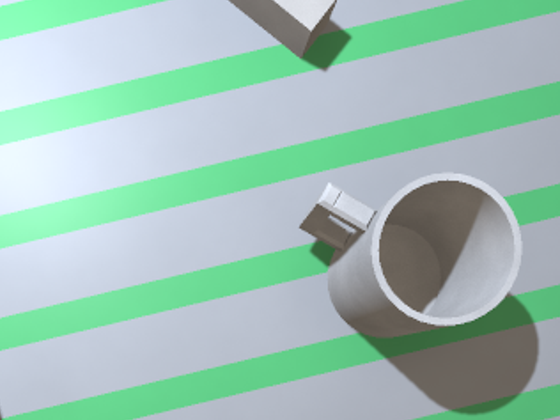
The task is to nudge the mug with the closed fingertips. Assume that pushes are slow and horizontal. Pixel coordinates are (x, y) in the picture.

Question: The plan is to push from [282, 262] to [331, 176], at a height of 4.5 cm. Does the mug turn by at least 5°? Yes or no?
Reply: Yes
